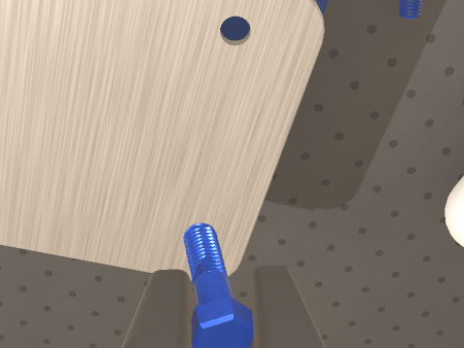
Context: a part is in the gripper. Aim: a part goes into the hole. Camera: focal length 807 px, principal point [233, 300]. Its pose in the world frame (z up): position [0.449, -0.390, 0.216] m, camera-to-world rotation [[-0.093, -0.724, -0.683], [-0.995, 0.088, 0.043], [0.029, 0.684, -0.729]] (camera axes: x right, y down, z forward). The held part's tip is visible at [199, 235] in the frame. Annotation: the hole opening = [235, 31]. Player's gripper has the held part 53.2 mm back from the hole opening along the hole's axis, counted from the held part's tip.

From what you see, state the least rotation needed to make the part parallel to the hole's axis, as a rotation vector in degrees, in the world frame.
[-8, 0, 0]
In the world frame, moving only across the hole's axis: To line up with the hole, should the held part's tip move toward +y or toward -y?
-y
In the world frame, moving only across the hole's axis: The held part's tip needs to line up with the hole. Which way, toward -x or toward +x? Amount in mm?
+x, 12.4 mm
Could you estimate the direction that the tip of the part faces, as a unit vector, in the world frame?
[0.00, 0.15, -0.99]
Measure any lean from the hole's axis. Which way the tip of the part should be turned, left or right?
It should be turned to the right.
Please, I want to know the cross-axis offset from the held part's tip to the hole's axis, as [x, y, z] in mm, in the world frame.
[12.4, -9.1, 0.0]
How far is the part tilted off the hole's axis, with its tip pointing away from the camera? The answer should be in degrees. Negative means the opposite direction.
1
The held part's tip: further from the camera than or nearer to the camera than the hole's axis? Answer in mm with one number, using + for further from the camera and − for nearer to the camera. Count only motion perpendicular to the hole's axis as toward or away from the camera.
13.1
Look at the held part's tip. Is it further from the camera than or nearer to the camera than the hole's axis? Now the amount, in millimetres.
further, 13.1 mm
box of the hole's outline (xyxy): [220, 16, 250, 45]
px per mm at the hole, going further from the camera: 4.5
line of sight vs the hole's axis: 25°
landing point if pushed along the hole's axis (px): [200, 87]
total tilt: 8°
